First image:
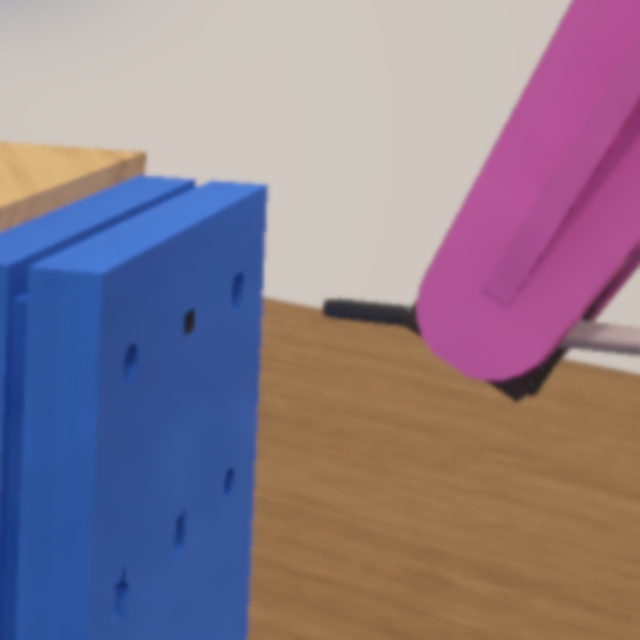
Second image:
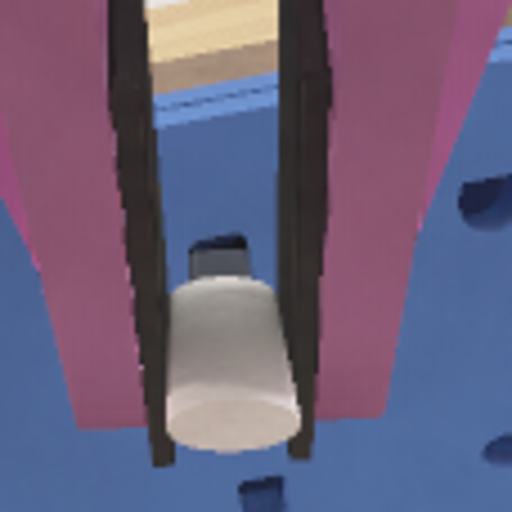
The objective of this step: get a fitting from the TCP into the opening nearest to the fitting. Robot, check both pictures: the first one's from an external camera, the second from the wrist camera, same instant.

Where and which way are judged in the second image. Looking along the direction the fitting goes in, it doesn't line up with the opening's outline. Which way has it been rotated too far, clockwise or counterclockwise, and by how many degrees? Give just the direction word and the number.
clockwise 8
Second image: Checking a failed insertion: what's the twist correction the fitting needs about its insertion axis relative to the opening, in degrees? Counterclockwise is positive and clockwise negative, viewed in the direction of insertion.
8°
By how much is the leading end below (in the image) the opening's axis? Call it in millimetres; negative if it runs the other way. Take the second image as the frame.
-2.9
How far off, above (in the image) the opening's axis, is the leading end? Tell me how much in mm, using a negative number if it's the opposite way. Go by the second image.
2.9
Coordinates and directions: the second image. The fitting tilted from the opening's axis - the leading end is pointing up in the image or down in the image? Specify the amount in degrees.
up, 1 degree
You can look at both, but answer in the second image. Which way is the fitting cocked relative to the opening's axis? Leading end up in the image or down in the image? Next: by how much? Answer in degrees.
up, 1 degree
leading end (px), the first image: (327, 307)
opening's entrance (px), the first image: (189, 322)
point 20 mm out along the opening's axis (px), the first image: (380, 340)
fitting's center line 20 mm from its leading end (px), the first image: (525, 329)
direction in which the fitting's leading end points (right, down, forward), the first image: [-0.91, -0.08, 0.40]
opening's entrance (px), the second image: (219, 252)
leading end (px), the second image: (219, 261)
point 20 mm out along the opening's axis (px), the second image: (245, 323)
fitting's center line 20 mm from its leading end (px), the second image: (227, 353)
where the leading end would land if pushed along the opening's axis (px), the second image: (203, 216)
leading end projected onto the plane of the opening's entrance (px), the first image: (188, 294)
